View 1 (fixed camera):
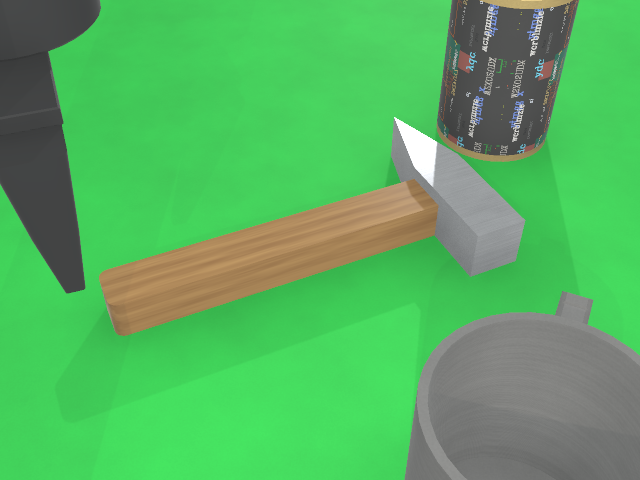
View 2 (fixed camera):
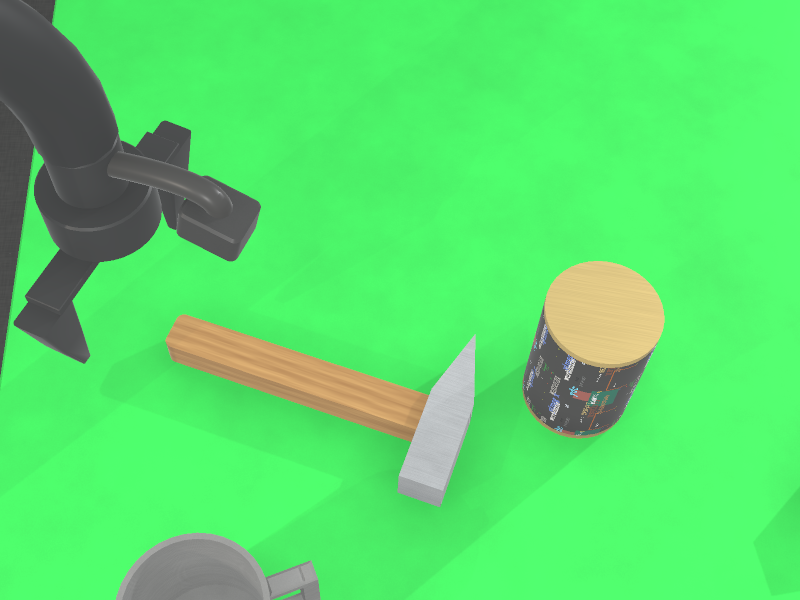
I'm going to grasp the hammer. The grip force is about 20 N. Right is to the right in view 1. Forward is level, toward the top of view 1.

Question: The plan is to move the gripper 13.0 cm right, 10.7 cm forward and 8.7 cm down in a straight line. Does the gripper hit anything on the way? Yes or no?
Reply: No
